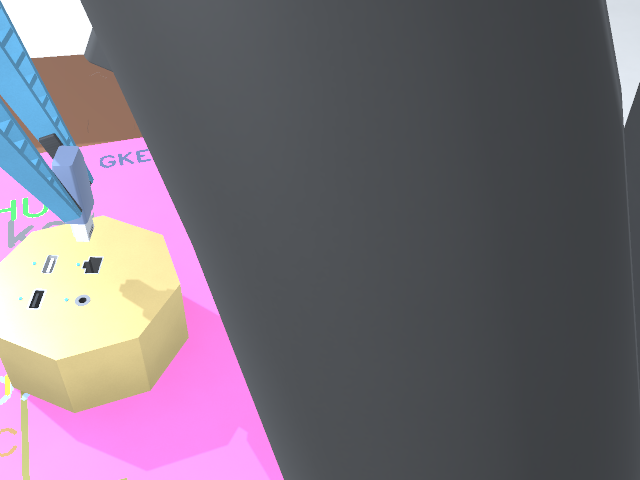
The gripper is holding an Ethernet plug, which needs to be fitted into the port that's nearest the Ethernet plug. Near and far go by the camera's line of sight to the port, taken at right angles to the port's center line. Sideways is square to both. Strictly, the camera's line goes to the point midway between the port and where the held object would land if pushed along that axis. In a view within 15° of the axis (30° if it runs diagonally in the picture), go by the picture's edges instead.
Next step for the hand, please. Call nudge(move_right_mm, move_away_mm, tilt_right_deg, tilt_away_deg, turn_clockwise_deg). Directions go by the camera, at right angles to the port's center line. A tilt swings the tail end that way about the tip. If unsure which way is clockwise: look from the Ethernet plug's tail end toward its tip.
nudge(0.1, 0.0, 0, 0, 0)
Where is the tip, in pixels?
(85, 234)
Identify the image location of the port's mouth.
(93, 265)
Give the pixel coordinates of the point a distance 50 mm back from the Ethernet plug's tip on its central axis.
(65, 158)
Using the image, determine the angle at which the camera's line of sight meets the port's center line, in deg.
46.3 degrees
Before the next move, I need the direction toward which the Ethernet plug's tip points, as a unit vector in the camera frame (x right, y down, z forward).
[-0.02, 0.72, 0.69]
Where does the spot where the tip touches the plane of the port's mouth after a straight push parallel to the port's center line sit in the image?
(93, 265)
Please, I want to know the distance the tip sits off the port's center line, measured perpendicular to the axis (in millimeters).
0.1 mm
